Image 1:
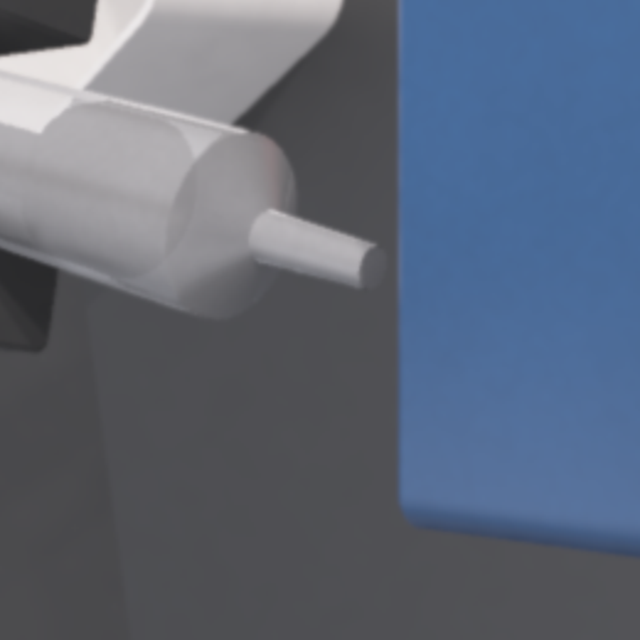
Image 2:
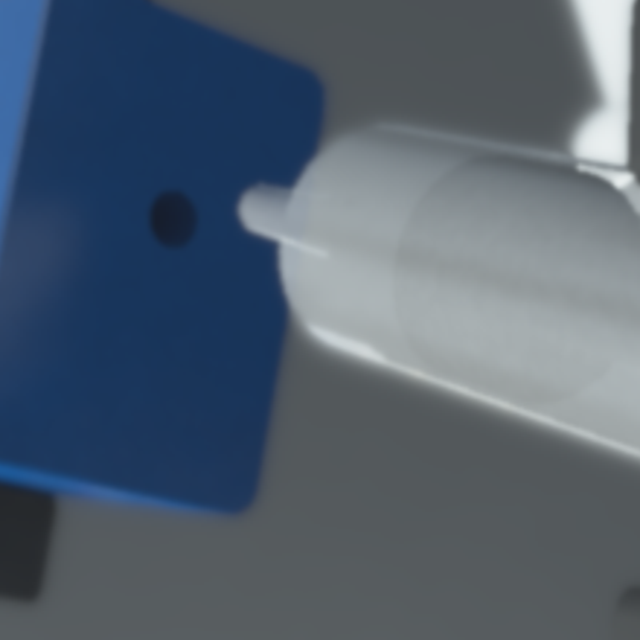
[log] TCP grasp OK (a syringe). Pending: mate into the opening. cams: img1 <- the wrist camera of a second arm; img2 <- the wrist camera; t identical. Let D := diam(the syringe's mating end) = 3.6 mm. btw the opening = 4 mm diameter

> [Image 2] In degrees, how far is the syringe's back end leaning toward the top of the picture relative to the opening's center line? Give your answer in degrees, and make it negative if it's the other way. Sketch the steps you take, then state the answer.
Tip at [259, 208]
30 mm back along its center line: [594, 297]
If it were straight, that would be at [638, 168]
The difference has a component of 123.2 px toward the bottom of the picture
At about 20.23 px/mm, that's 123.2 / 20.23 = 6.1 mm
Its back end leans asin(6.1 / 30) = 12° that way, so its tip points toward the top of the picture
=> -12
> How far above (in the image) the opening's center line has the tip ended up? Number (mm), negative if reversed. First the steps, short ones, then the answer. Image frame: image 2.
Tip at [259, 208], opening at [173, 219]
Gap along the axis ≈ 10.7 mm
Pushed straight in, it lands at [160, 218]
Its miss has a component of 2.4 px toward the top of the picture
Scale that way ≈ 14.8 px/mm
Offset = 2.4 / 14.8 = 0.2 mm
=> 0.2
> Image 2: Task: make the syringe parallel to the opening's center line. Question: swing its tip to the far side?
no
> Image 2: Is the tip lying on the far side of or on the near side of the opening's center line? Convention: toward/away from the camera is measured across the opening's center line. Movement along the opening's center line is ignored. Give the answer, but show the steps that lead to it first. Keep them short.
Image 2: tip at [259, 208], opening at [173, 219]
Image 1: tip at [372, 267], opening at [521, 272]
Let g be the gap along the axis, d the offset away from image 2's camera, and s the offset downward in image 2
s ≈ -0.2 mm
In image 2 it looks 5.4 mm out along the axis: 0.59 g + 0.81 d = 5.4
In image 1 it looks 9.7 mm out along the axis: 0.85 g - 0.5 d - 0.17 s = 9.7
Solving: g = 10.7 mm, d = -1.1 mm
=> near side
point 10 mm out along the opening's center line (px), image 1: [391, 271]
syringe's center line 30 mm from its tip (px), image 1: [61, 175]
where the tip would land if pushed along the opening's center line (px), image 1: [512, 269]
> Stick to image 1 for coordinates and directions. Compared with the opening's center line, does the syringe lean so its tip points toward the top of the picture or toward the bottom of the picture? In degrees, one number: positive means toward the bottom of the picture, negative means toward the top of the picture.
13
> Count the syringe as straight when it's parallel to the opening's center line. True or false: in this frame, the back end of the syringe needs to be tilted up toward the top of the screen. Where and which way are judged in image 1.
False
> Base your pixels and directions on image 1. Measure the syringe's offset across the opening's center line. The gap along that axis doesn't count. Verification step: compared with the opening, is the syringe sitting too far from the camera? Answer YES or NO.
NO
